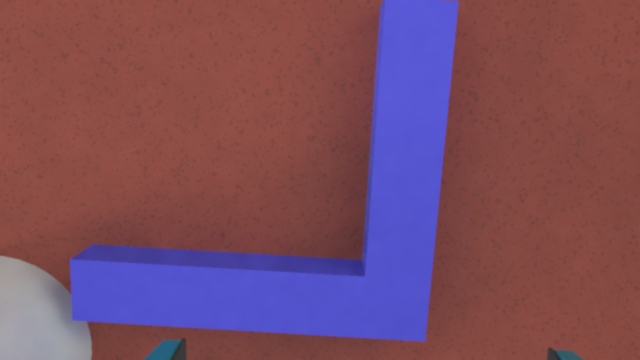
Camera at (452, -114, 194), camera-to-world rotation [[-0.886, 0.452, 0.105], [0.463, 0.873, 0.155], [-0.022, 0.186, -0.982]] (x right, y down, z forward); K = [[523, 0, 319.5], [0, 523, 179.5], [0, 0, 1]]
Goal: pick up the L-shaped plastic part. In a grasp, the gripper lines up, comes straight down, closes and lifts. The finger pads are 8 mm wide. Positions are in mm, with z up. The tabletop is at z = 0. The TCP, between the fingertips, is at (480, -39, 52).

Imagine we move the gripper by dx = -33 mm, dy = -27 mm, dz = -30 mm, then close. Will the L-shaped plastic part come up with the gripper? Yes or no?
No
